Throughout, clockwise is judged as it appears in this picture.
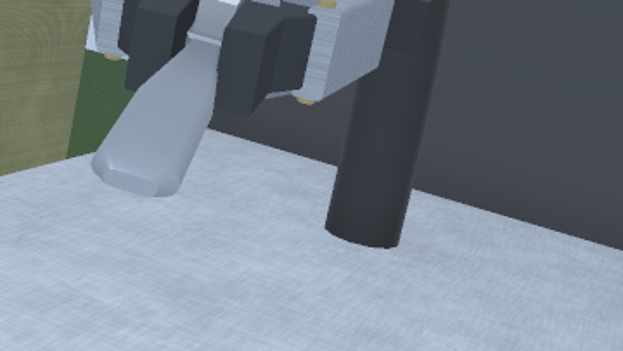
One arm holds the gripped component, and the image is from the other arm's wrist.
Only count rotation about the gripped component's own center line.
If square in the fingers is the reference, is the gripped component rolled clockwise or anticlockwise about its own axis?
clockwise
